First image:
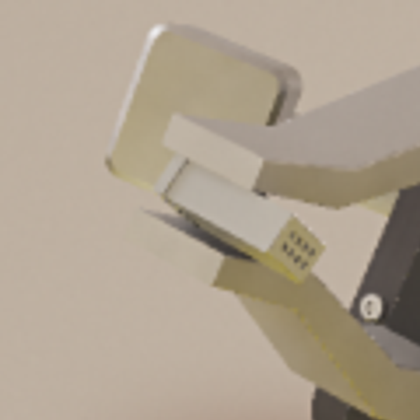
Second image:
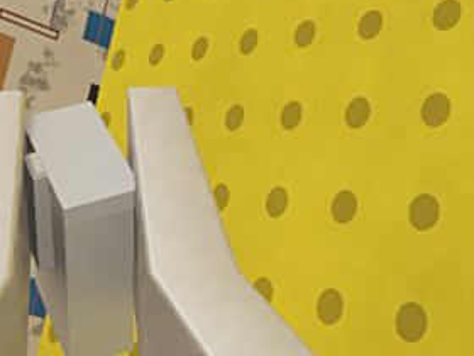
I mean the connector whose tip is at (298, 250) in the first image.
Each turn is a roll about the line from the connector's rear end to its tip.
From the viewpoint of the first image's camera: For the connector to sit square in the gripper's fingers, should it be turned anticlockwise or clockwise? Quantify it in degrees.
Anticlockwise, 19°

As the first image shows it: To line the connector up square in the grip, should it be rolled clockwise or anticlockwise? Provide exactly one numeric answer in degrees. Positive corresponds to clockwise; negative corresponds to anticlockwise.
-19

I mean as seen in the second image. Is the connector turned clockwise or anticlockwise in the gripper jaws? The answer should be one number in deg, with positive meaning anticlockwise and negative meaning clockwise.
+19
